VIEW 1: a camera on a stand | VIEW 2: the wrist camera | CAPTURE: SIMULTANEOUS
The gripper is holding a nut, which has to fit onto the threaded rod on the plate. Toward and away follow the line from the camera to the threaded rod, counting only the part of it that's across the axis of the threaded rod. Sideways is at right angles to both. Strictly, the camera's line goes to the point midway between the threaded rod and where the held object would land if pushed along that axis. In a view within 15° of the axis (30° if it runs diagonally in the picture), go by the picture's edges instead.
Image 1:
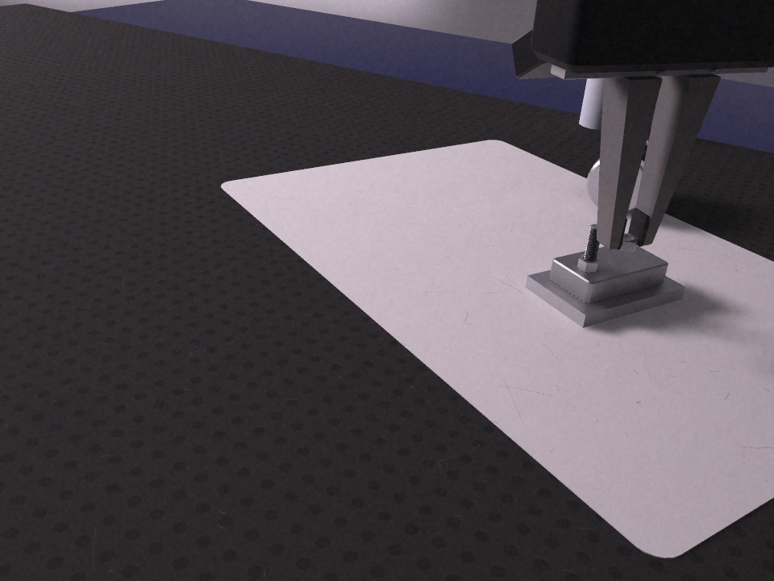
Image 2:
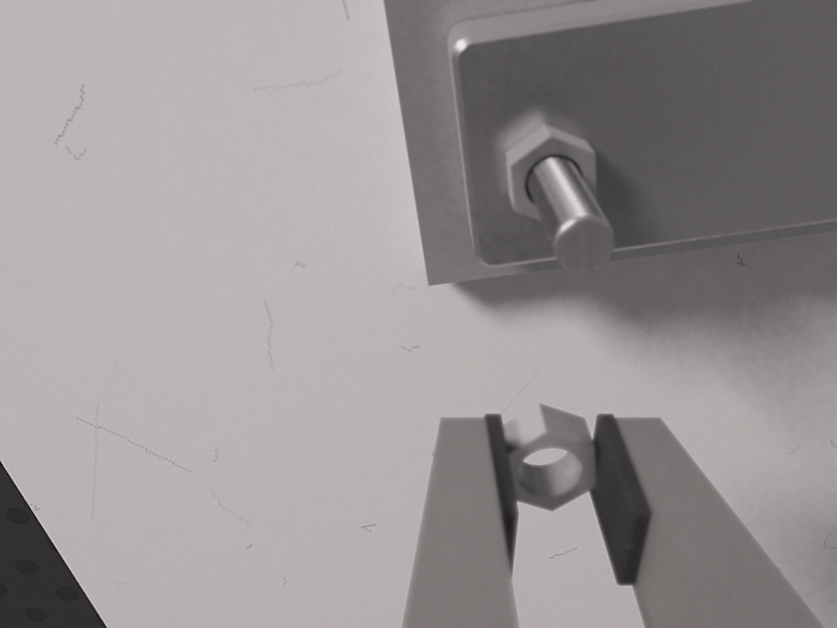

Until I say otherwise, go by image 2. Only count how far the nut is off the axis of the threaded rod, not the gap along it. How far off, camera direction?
28.7 mm too far from the camera.
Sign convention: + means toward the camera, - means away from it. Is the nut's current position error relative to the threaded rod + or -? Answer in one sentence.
The error is -.
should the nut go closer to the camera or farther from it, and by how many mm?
closer to the camera, 28.7 mm
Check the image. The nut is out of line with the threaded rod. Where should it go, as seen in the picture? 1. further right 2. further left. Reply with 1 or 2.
1
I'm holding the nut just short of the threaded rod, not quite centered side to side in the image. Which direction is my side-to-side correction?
Rightward.
